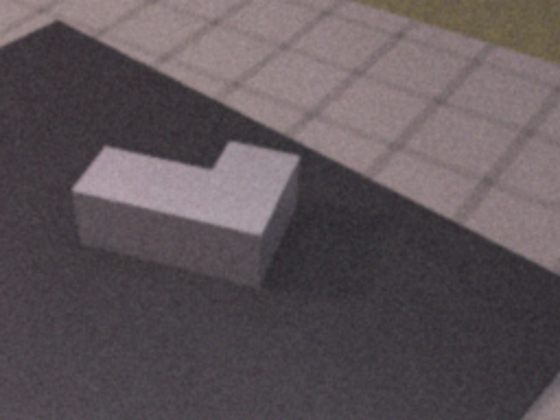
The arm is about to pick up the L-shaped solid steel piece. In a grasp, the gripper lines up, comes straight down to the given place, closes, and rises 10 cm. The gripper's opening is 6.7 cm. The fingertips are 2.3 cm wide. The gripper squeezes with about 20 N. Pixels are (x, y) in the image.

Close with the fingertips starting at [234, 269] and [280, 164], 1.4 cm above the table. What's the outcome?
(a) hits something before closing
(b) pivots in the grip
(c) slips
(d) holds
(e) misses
d
